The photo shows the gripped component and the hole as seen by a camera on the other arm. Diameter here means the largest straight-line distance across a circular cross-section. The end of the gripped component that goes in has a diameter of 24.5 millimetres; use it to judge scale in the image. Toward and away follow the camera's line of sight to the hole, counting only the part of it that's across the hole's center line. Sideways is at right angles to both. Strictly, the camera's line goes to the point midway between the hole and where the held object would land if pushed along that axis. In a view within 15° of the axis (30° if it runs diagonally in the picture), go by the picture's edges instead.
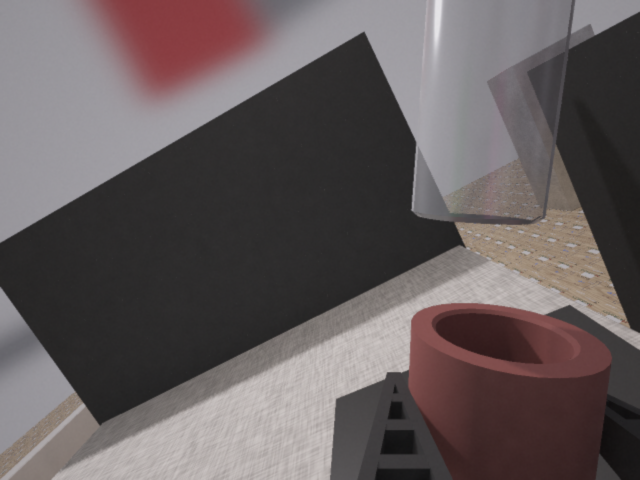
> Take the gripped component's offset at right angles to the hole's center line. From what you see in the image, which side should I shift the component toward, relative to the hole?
The right
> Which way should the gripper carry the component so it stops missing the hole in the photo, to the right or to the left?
It should carry it to the right.
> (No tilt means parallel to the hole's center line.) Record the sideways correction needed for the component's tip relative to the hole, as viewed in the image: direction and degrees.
Right, 1.9°
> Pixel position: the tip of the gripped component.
(473, 218)
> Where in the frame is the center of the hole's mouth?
(499, 331)
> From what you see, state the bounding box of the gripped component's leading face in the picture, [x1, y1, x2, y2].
[417, 213, 536, 224]
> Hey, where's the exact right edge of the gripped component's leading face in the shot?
(536, 222)
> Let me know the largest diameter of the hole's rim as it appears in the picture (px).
141 px
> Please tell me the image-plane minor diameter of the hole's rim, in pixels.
45 px
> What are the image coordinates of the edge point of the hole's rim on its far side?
(498, 311)
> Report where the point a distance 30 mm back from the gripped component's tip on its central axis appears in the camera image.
(489, 59)
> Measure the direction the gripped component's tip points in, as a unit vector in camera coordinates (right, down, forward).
[-0.03, 0.99, 0.17]
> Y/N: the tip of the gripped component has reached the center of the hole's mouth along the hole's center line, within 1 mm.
no
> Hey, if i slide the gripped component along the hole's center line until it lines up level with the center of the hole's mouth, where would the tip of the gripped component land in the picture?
(465, 330)
